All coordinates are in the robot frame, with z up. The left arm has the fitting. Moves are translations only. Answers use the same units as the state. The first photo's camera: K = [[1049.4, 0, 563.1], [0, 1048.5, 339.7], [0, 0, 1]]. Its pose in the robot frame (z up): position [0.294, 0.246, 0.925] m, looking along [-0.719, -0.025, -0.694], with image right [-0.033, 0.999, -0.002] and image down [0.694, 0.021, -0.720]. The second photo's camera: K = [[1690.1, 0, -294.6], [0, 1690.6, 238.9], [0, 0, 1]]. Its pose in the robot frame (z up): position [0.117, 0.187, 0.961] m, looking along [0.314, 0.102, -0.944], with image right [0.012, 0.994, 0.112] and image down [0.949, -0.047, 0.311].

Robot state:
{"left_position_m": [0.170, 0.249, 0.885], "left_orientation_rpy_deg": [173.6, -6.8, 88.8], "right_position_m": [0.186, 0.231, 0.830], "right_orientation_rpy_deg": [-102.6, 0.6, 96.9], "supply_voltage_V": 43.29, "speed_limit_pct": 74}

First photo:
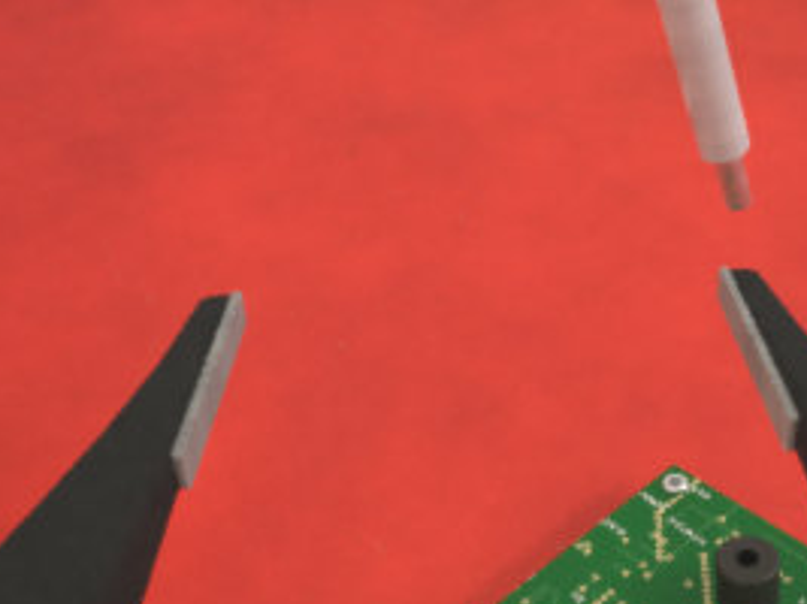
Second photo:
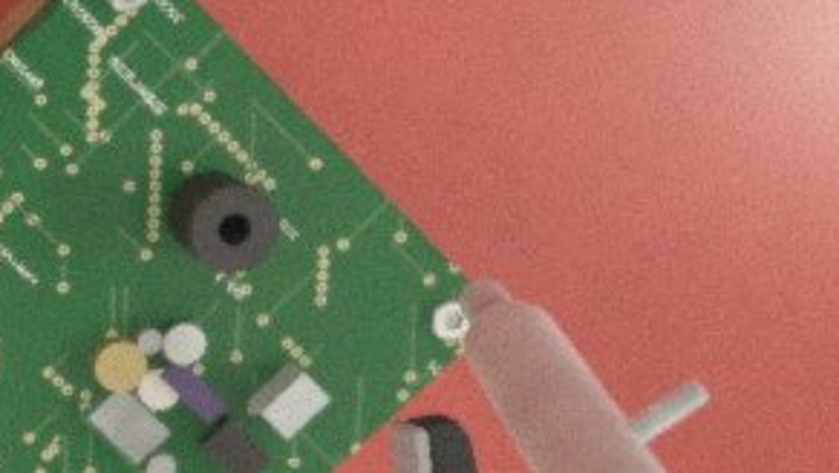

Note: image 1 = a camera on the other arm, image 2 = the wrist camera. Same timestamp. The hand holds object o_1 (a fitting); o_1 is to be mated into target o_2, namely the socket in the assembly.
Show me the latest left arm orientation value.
[173.6, -6.8, 88.8]
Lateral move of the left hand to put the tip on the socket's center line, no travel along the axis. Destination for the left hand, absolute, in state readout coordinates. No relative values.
[0.178, 0.249, 0.886]
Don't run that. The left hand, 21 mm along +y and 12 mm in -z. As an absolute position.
[0.170, 0.270, 0.873]
